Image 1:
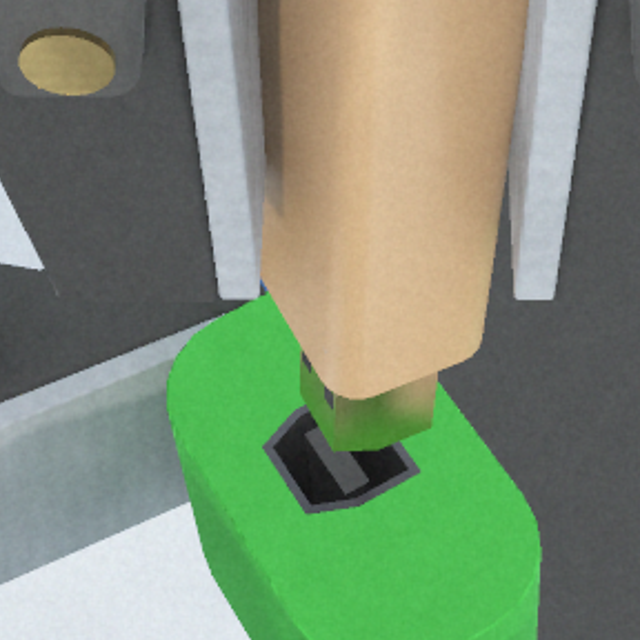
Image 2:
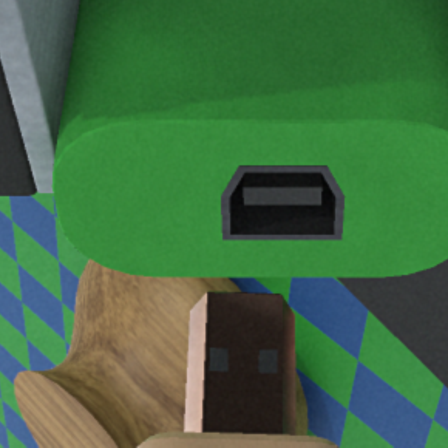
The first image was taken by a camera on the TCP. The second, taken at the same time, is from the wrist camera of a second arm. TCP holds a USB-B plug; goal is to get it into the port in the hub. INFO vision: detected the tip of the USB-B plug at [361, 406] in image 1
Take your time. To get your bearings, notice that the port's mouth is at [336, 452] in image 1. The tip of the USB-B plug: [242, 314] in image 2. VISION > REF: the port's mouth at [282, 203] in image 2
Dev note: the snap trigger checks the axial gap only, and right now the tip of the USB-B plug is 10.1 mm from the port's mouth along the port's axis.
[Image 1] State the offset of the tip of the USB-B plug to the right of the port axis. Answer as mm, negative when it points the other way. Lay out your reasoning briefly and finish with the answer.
Tip at [361, 406], port at [336, 452]
Gap along the axis ≈ 10.1 mm
Pushed straight in, it lands at [368, 476]
Its miss has a component of 29.1 px to the right
Scale that way ≈ 12.89 px/mm
Offset = 29.1 / 12.89 = 2.3 mm
Answer: +2.3
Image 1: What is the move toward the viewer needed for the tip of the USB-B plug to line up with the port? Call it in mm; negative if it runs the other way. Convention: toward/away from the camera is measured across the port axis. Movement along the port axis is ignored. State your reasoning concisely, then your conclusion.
Image 1: tip at [361, 406], port at [336, 452]
Image 2: tip at [242, 314], port at [282, 203]
Let g be the gap along the axis, d the offset away from image 1's camera, and s the offset to the right in image 1
s ≈ 2.3 mm
In image 1 it looks 3.1 mm out along the axis: 0.51 g + 0.86 d - 0.01 s = 3.1
In image 2 it looks 8.4 mm out along the axis: 0.77 g + 0.28 d + 0.57 s = 8.4
Solving: g = 10.1 mm, d = -2.3 mm
Answer: -2.3
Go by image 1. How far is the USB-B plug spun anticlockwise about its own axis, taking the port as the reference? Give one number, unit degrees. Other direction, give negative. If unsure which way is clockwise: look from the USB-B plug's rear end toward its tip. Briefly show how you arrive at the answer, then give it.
Across its tip, its midline runs from [316, 424] to [405, 388]
Matched to the port, that would run from [317, 426] to [403, 386]
So it's rolled about 4° clockwise
Answer: -4
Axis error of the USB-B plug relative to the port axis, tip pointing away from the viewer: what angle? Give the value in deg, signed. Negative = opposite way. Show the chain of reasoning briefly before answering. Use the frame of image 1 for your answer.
If it were straight, the USB-B plug would be seen about 32° from end-on
It's seen about 35° from end-on
Its rear end leans 35 - 32 = 3° away from the viewer, so its tip points toward the viewer
Answer: -3
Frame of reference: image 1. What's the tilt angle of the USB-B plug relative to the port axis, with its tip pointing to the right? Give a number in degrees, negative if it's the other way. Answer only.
-5
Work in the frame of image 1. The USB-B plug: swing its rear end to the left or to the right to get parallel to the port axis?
Left
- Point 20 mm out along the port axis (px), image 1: [318, 304]
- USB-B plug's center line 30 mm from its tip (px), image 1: [380, 122]
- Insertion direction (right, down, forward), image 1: [0.06, 0.63, 0.77]
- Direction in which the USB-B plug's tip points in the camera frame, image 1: [-0.03, 0.67, 0.74]
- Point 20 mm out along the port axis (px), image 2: [284, 422]
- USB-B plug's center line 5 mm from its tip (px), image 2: [241, 374]
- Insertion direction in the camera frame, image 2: [0.00, -0.70, 0.71]
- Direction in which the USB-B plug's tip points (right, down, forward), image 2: [0.00, -0.77, 0.63]
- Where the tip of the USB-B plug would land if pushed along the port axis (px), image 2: [244, 211]
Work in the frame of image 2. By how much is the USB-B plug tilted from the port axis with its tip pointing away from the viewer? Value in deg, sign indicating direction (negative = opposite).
-6
